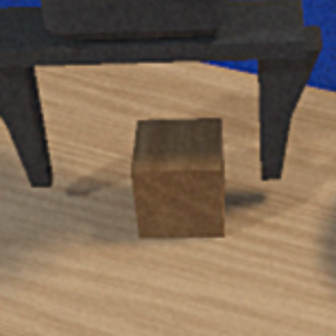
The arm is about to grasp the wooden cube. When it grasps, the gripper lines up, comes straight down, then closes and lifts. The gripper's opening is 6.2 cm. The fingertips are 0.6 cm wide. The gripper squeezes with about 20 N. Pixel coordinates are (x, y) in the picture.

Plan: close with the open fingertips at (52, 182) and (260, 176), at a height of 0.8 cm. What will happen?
It's held firmly, and lifts cleanly.
